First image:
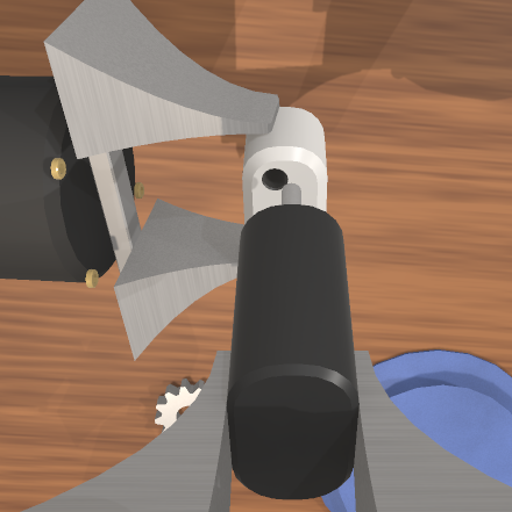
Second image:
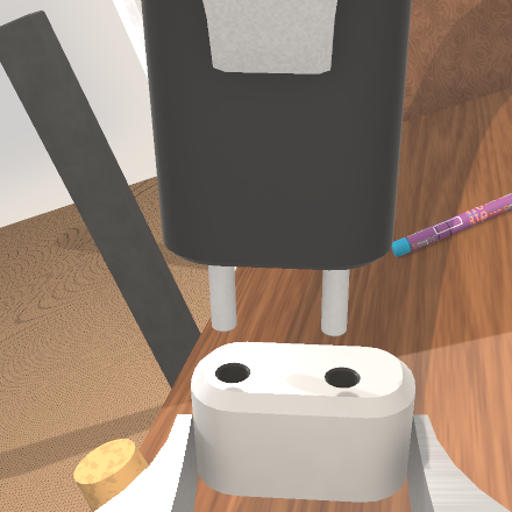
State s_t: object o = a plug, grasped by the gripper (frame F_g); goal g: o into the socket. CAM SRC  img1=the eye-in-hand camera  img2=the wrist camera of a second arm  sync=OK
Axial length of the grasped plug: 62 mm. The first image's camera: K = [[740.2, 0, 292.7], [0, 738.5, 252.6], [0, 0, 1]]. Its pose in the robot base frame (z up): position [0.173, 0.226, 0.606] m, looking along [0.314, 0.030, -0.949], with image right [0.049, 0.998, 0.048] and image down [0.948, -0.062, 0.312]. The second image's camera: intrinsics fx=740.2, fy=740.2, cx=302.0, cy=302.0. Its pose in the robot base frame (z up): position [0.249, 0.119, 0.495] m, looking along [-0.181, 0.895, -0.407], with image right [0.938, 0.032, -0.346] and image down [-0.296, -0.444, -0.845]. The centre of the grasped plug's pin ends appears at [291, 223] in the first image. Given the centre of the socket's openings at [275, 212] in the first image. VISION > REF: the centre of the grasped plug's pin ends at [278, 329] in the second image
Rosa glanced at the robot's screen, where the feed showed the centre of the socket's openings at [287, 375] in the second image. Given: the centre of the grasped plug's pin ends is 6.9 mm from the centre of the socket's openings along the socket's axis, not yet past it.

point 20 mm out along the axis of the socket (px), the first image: [274, 265]

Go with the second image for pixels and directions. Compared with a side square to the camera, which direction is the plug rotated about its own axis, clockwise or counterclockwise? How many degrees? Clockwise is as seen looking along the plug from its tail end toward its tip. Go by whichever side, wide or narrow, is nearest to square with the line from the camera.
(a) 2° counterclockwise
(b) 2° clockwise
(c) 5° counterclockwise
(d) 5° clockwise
d
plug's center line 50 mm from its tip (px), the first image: [292, 389]
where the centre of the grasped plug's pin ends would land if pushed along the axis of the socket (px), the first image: [291, 206]

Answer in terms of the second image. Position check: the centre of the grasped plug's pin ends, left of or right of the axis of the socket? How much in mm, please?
left, 1.4 mm

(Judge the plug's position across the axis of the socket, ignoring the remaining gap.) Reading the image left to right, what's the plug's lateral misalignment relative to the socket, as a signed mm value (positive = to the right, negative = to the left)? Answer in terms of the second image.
-1.4 mm

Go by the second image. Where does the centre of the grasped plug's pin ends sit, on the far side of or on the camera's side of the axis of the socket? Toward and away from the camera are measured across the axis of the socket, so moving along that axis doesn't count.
far side

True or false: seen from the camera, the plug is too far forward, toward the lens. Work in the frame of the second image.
False

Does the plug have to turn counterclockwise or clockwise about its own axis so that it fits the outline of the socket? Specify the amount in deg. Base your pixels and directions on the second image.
0°
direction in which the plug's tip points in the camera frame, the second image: [-0.01, 0.87, 0.49]
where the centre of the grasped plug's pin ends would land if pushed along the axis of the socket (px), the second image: [279, 362]
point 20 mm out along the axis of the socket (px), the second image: [287, 272]
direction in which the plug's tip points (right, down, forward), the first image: [-0.01, -0.63, 0.77]

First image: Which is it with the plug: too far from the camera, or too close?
Too close to the camera, 1.8 mm.

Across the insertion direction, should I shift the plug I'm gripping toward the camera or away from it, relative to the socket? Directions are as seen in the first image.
I should shift it away from the camera.
